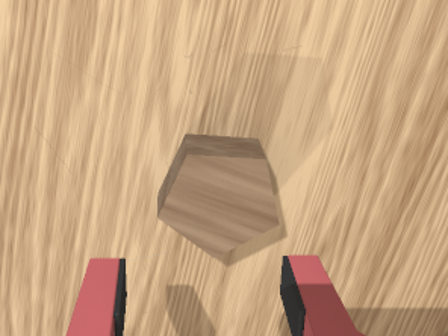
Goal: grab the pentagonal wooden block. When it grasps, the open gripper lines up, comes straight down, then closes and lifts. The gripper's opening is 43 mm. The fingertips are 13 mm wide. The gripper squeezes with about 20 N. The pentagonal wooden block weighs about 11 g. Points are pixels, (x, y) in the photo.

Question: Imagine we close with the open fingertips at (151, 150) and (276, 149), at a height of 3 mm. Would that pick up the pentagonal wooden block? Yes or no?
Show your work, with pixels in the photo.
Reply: Way in: clear.
The fingers overlap it by 13 mm from their tips.
Width at the pads: 31 mm
Once gripped, the pads press on it about 20° from head-on.
Weight: about 11 g
Center of mass: (218, 191), 14 mm horizontally from the middle of where it's gripped
The pads can hold that.
Answer: Yes
